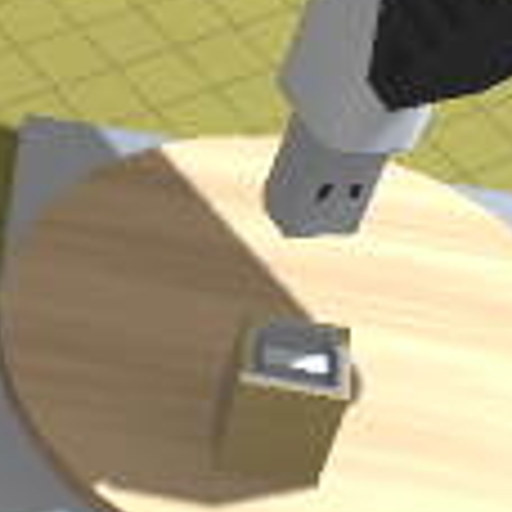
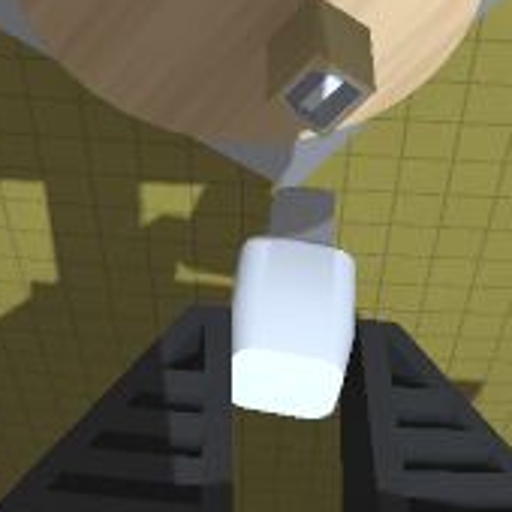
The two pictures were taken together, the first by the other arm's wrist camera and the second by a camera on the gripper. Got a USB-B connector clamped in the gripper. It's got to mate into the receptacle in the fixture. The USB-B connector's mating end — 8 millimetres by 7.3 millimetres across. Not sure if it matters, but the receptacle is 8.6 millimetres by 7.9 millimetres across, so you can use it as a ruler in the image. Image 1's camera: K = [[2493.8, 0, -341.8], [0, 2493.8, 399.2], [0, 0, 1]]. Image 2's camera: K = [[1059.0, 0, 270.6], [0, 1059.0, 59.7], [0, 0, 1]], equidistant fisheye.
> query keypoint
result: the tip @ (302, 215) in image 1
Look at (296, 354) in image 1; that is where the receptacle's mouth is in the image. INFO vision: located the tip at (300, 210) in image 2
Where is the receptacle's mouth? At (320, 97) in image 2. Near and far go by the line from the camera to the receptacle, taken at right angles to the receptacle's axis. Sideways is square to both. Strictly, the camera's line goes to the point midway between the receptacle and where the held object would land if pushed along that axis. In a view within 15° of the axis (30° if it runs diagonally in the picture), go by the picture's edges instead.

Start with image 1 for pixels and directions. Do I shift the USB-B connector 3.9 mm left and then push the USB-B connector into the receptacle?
No. That move goes the wrong way. Swing the USB-B connector's tail end 3° left and 9° toward the camera, pivoting on its tip. Twist it 27° clockwise, as seen from its tail end. Shift the USB-B connector 3.9 mm right. Then slide it straight in.
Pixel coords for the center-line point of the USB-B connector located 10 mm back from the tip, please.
(336, 132)
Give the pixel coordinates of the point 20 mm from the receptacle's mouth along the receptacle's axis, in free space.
(345, 215)
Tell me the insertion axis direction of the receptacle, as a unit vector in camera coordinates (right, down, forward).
[-0.05, 0.66, 0.75]
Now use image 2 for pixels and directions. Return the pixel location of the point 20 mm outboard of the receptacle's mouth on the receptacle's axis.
(323, 203)
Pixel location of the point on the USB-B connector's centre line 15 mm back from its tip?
(292, 290)
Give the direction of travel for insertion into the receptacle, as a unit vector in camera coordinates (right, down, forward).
[0.01, -0.62, 0.79]
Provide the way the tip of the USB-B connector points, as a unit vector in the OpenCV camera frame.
[0.08, -0.48, 0.87]
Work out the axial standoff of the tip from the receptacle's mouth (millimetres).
18.6
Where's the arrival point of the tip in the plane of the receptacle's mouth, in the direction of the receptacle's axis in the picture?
(299, 112)
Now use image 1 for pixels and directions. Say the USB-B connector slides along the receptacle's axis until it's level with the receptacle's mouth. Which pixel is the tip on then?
(259, 343)
